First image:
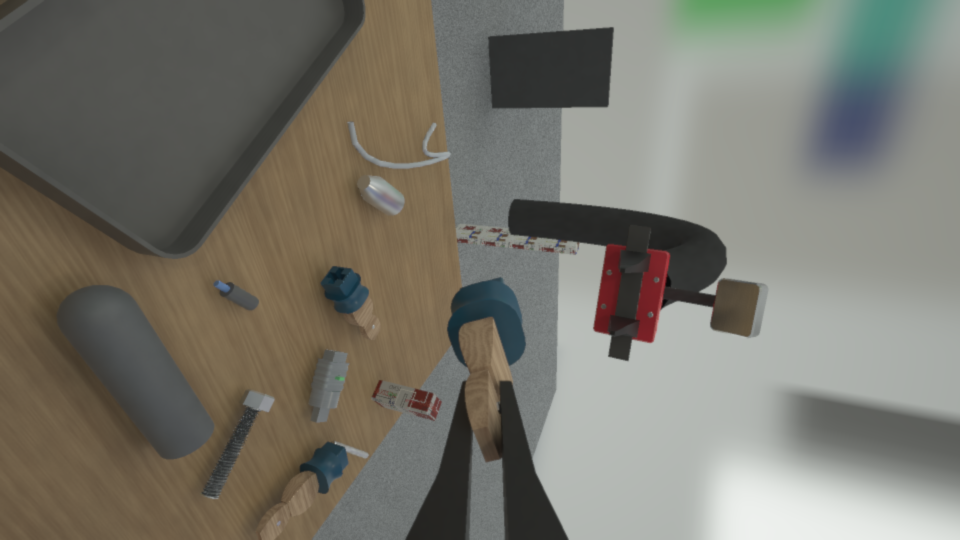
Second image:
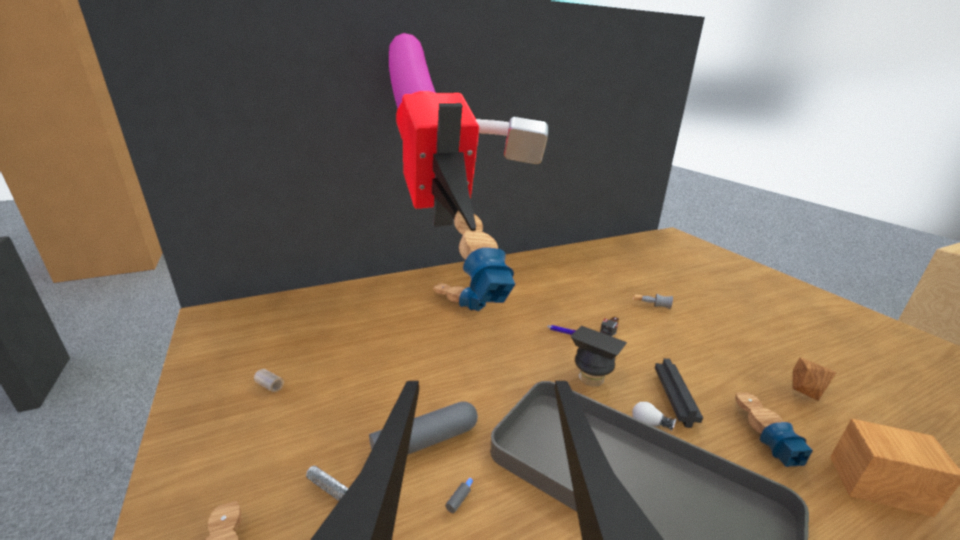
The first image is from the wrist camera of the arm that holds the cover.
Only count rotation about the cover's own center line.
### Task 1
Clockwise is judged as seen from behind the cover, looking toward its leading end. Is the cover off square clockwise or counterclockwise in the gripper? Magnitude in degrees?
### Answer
Counterclockwise, 16.3 degrees
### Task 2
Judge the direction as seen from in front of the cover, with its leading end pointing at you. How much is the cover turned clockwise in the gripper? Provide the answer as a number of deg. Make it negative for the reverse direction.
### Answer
16.3
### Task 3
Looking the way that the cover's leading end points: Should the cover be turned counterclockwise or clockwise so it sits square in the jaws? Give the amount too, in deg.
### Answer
Clockwise, 16.3 degrees
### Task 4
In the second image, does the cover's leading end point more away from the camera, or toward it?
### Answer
Toward
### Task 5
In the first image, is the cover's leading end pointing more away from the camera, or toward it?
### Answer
Away
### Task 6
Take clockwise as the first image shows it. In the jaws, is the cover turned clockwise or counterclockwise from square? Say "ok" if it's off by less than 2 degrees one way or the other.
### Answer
Counterclockwise
